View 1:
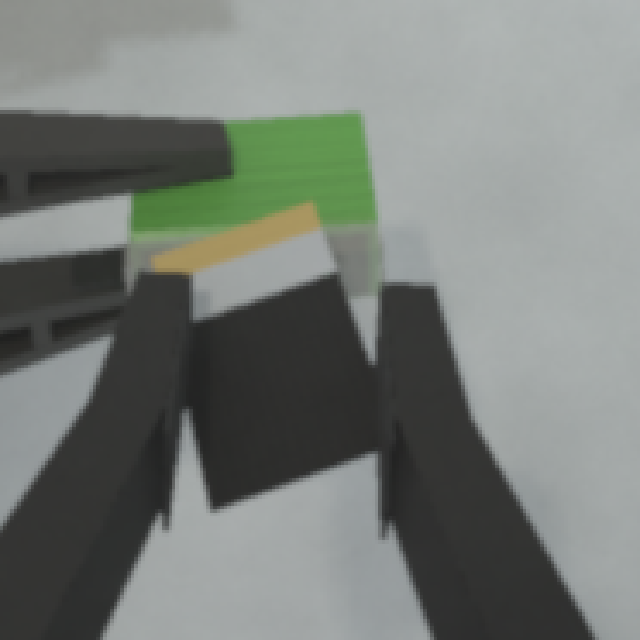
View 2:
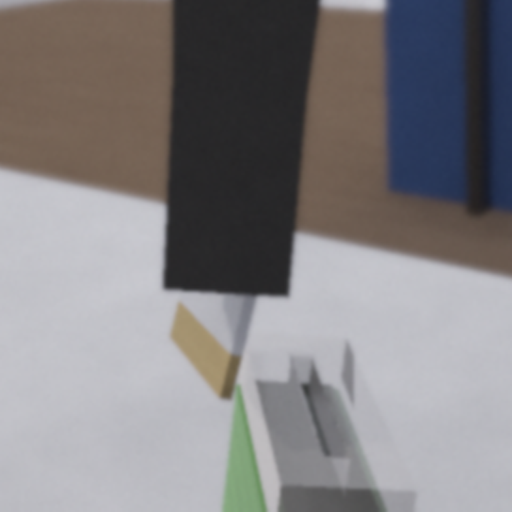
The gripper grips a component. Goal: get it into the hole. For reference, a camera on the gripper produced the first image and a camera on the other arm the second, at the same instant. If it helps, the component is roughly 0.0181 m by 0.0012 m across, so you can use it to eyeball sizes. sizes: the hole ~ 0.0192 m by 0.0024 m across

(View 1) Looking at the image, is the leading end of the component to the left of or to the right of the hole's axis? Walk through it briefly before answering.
Tip at [233, 232], hole at [258, 302]
Gap along the axis ≈ 3.8 mm
Pushed straight in, it lands at [233, 211]
Its miss has a component of 22.9 px to the left
Scale that way ≈ 8.98 px/mm
Offset = 22.9 / 8.98 = 2.6 mm
So: left
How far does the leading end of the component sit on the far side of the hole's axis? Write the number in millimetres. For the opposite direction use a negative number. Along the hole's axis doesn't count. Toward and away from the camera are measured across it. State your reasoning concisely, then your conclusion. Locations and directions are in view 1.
View 1: tip at [233, 232], hole at [258, 302]
View 2: tip at [197, 366], hole at [318, 400]
Let g be the gap along the axis, d the offset away from view 1's camera, and s the offset to the right in view 1
s ≈ -2.5 mm
In view 1 it looks -7.3 mm out along the axis: 0.64 g + 0.77 d + 0.01 s = -7.3
In view 2 it looks -11.9 mm across the axis (right is positive): 0.98 d - 0.2 s = -11.9
Solving: g = 3.9 mm, d = -12.7 mm
So: -12.7
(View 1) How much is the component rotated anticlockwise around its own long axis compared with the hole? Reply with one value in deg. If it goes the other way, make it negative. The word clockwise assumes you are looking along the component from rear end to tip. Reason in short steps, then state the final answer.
Across its tip, its midline runs from [152, 261] to [313, 205]
Matched to the hole, that would run from [150, 250] to [314, 215]
So it's rolled about 10° anticlockwise
So: 10
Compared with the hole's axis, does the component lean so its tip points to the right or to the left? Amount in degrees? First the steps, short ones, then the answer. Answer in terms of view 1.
Tip at [233, 232]
30 mm back along its center line: [304, 471]
If it were straight, that would be at [235, 443]
The difference has a component of 68.8 px to the right
At about 11.21 px/mm, that's 68.8 / 11.21 = 6.1 mm
Its rear end leans asin(6.1 / 30) = 12° that way, so its tip points to the left
So: left, 12 degrees
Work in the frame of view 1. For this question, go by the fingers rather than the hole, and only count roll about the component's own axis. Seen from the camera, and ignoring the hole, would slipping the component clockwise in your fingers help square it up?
Yes
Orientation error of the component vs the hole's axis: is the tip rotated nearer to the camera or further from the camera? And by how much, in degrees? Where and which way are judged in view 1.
nearer, 9 degrees
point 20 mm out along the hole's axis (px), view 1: [262, 434]
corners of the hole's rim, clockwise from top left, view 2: [291, 353], [312, 355], [350, 456], [325, 454]
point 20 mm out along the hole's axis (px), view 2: [342, 209]
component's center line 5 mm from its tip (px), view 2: [210, 315]
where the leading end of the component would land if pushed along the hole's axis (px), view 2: [193, 403]
